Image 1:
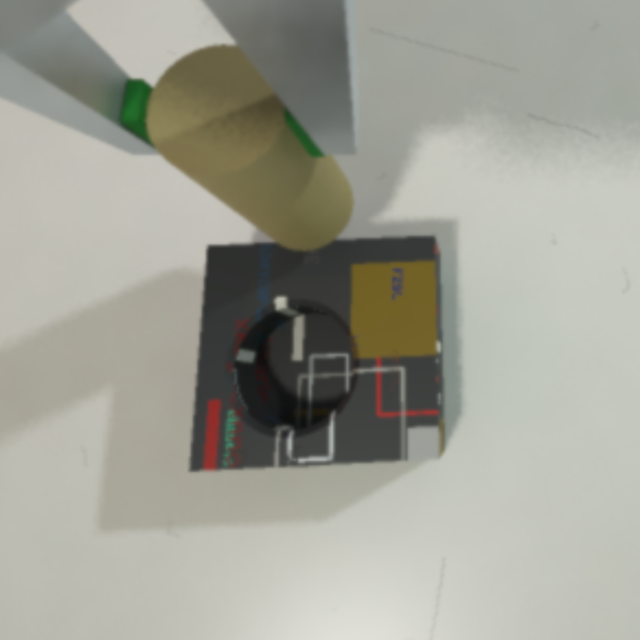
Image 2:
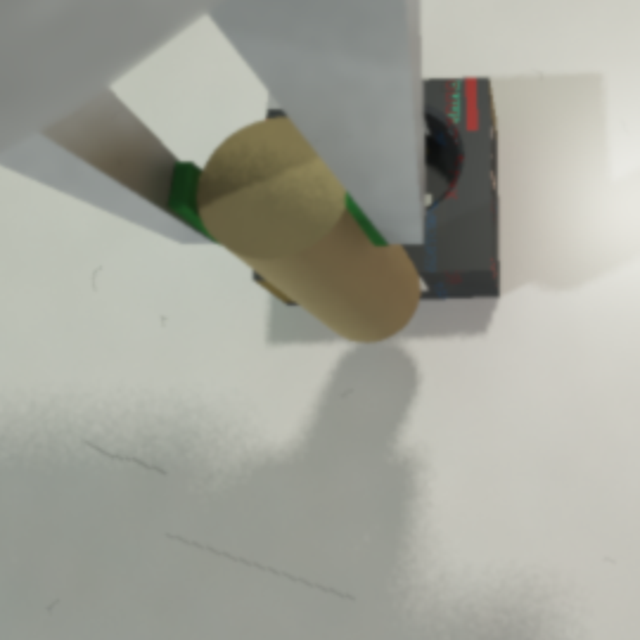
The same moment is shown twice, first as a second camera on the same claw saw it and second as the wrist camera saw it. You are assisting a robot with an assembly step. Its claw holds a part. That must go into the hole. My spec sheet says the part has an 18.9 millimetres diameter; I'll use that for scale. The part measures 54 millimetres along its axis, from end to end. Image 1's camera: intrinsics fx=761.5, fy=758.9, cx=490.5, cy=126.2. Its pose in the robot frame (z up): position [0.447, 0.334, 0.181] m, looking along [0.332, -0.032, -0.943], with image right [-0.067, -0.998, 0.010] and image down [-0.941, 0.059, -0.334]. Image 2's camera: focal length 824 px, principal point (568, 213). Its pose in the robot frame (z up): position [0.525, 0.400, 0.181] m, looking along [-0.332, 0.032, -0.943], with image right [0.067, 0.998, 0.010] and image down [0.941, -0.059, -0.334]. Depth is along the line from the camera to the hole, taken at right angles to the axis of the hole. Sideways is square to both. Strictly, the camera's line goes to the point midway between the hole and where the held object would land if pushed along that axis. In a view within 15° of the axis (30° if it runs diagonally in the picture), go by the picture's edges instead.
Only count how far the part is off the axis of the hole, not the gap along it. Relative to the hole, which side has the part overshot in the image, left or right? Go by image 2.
Left
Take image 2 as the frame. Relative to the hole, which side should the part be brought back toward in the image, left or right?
Right
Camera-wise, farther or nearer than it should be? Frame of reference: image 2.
Nearer
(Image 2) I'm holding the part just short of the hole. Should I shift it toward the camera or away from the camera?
I should shift it away from the camera.
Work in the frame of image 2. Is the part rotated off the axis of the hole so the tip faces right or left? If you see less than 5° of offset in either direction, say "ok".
ok
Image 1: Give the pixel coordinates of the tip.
(306, 204)
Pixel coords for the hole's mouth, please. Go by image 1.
(292, 366)
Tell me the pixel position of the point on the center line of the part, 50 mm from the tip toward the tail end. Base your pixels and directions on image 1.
(228, 119)
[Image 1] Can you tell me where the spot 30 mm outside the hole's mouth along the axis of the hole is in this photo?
(248, 360)
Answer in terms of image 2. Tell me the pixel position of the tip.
(369, 292)
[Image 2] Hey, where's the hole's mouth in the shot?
(400, 157)
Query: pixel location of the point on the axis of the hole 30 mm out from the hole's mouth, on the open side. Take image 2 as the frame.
(369, 88)
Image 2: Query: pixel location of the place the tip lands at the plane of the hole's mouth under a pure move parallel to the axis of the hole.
(379, 303)
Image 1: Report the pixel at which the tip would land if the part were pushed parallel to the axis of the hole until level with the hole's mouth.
(315, 213)
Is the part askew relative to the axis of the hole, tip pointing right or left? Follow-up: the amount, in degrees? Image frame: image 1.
0°
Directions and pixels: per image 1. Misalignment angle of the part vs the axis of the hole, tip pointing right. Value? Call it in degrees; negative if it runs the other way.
0
